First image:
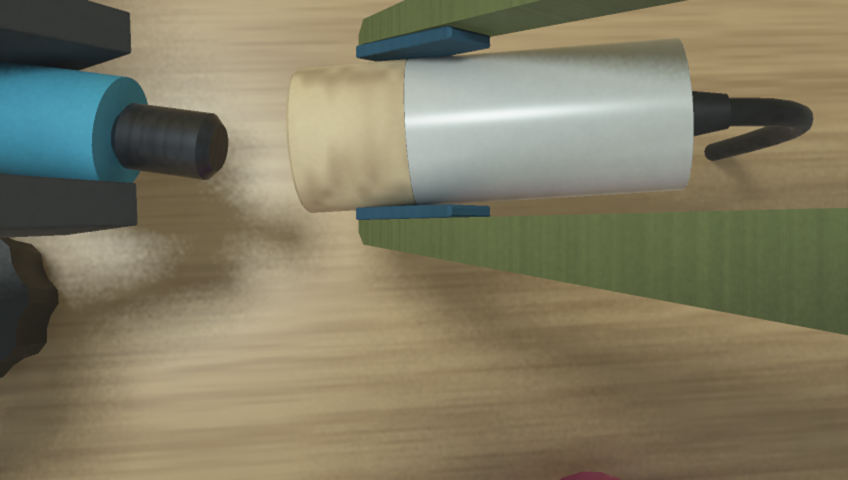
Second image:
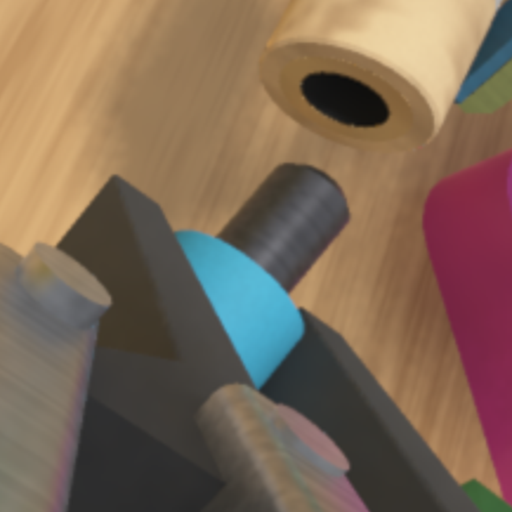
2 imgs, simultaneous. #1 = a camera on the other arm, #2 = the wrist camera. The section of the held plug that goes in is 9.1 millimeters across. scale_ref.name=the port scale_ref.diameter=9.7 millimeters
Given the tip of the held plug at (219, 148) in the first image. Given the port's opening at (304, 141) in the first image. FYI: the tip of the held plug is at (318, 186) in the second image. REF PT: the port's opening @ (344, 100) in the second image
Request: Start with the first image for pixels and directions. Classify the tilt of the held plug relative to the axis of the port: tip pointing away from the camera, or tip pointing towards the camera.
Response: Towards
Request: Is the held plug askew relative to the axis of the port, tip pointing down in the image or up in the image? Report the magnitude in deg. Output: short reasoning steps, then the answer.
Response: Tip at (219, 148)
30 mm back along its center line: (16, 120)
If it were straight, that would be at (7, 163)
The difference has a component of 42.3 px up in the image
At about 7.3 px/mm, that's 42.3 / 7.3 = 5.8 mm
Its back end leans asin(5.8 / 30) = 11° that way, so its tip points down in the image
=> 11 degrees down
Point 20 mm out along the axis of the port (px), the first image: (162, 151)
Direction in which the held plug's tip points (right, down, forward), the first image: [0.98, 0.15, -0.17]
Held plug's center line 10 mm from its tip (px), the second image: (258, 257)
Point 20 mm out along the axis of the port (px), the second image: (262, 260)
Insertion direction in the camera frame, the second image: [0.49, -0.84, 0.24]
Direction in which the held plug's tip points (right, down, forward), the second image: [0.66, -0.71, 0.23]
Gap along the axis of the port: 11.1 mm
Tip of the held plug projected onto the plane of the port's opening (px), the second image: (363, 97)
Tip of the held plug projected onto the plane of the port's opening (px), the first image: (299, 142)
